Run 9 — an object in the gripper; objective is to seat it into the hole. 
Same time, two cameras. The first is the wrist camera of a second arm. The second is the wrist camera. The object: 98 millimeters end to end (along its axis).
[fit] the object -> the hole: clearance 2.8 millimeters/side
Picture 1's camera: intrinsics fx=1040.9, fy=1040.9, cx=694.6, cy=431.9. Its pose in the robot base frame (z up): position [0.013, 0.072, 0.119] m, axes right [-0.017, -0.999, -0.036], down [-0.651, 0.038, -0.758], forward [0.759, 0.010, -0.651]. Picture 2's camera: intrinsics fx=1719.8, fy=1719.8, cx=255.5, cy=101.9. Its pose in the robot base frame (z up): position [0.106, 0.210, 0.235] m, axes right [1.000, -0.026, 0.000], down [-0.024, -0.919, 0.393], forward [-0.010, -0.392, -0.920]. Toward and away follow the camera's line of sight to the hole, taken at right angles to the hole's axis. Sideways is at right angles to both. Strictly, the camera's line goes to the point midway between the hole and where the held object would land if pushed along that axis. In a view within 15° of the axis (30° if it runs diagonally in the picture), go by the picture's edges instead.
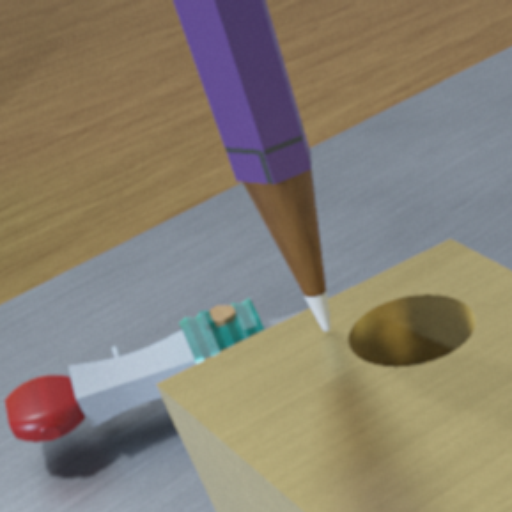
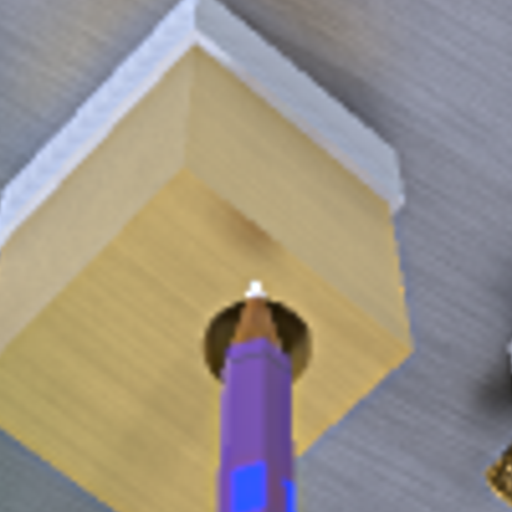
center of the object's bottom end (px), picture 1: (327, 328)
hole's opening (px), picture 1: (412, 329)
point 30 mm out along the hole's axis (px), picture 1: (338, 43)
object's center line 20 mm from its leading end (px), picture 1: (269, 150)
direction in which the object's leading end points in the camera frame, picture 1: [0.04, 0.76, 0.65]
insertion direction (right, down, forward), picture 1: [0.04, 0.76, 0.65]
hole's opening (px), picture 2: (257, 347)
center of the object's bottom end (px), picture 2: (256, 283)
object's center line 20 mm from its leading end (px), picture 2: (256, 375)
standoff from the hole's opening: 0.4 mm
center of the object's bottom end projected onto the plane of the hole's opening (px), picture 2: (256, 281)
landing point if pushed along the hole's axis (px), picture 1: (328, 332)
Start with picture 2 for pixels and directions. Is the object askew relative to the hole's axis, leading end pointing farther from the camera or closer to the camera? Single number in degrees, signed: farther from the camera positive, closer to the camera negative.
0
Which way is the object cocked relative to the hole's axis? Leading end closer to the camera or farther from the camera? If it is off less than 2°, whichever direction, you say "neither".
neither
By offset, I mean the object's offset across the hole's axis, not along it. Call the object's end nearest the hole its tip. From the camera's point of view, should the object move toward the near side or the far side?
Toward the far side.
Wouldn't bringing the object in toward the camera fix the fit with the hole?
No
